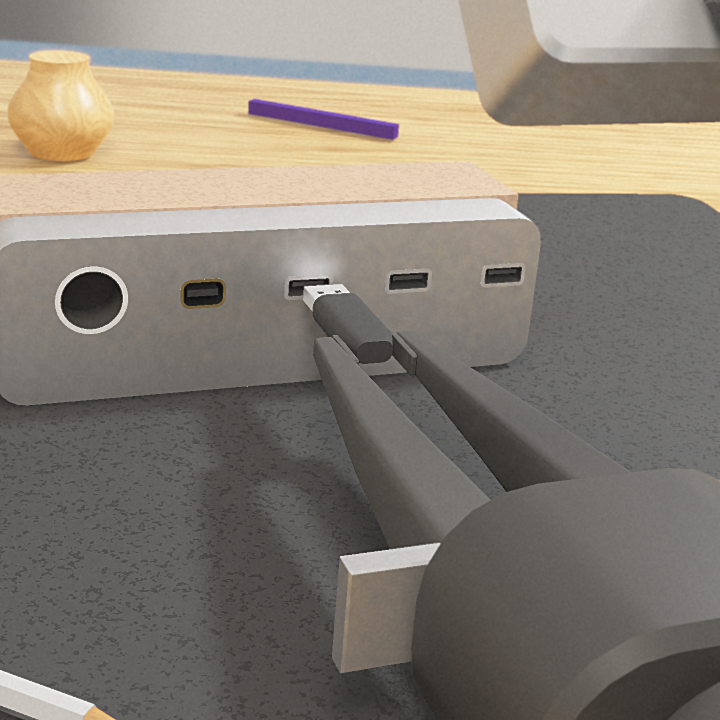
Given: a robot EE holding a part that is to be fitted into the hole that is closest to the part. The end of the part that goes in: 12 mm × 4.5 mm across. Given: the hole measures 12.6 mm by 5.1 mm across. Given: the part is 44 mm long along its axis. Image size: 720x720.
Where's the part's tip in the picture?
(322, 292)
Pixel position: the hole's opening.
(308, 287)
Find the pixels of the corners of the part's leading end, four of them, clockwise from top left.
(303, 286), (342, 283), (341, 298), (302, 300)
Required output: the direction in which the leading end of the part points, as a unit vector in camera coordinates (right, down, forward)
[-0.34, -0.41, 0.85]
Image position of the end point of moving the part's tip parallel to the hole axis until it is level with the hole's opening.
(319, 288)
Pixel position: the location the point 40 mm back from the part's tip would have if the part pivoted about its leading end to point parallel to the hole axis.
(369, 346)
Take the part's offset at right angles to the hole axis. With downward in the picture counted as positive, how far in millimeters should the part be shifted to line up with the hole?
-0.8 mm
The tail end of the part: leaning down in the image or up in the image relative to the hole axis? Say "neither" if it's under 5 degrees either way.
neither
